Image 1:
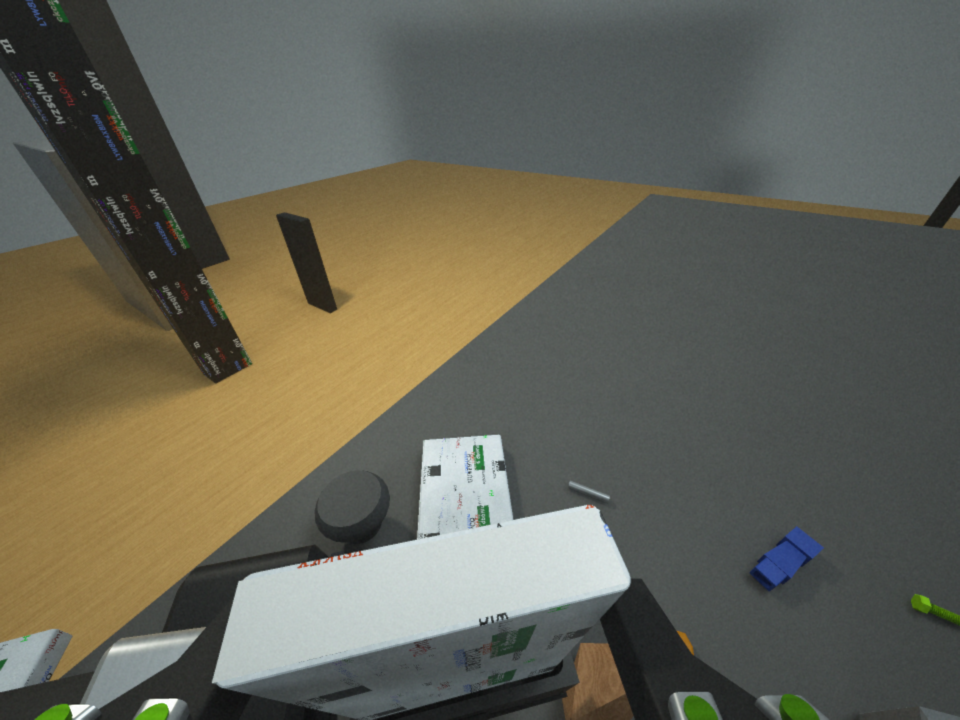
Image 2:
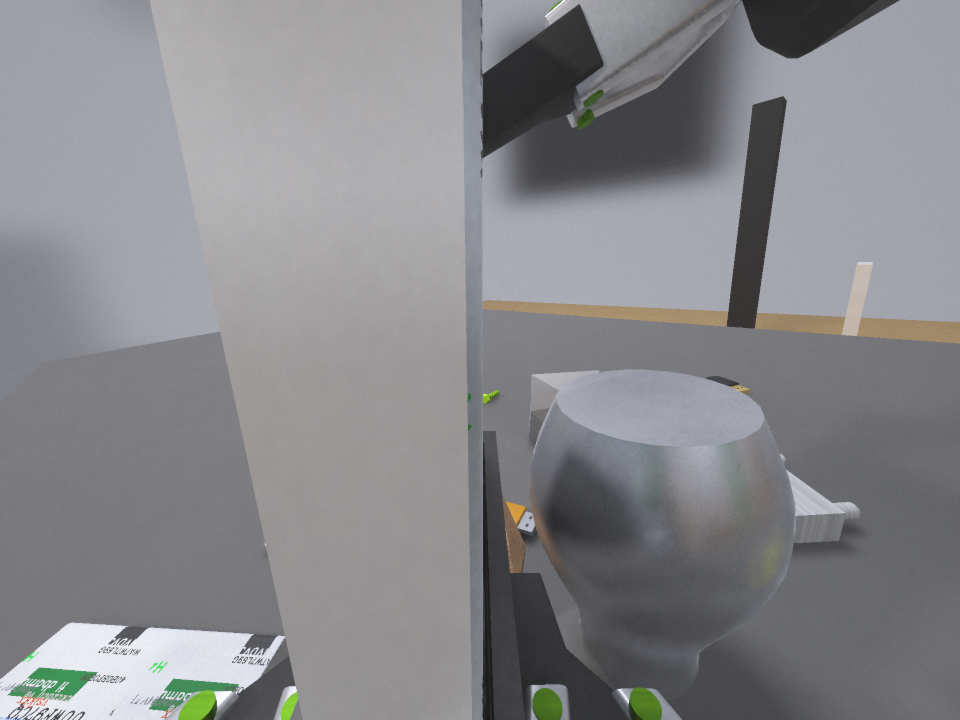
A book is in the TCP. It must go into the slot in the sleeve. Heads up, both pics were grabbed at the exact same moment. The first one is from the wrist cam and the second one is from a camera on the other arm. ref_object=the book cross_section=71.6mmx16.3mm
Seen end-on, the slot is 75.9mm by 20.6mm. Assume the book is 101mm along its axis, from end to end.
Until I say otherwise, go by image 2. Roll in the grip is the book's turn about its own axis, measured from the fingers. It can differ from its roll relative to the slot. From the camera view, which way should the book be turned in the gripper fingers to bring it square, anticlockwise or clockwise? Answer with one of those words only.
clockwise
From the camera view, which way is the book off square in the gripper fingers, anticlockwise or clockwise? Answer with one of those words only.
anticlockwise
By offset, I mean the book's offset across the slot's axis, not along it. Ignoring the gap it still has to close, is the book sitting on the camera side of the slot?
Yes
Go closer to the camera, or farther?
Farther.
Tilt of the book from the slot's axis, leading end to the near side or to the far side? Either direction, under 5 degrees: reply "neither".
neither
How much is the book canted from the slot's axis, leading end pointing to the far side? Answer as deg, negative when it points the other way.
-1
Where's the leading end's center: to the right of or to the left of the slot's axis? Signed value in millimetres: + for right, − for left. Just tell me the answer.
0.5
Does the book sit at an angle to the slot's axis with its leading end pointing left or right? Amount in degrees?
0 degrees
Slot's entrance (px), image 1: [462, 663]
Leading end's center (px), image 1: [459, 666]
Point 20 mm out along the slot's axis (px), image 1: [460, 654]
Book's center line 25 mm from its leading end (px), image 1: [455, 654]
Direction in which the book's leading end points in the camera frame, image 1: [0.00, 0.74, 0.68]
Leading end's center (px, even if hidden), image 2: [437, 531]
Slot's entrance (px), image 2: [435, 532]
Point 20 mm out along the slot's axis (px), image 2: [431, 442]
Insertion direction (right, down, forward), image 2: [0.00, 0.96, 0.29]
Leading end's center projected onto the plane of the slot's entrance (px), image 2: [438, 538]
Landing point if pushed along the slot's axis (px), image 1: [459, 666]
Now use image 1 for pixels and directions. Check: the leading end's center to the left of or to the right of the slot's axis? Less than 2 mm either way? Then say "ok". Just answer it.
ok
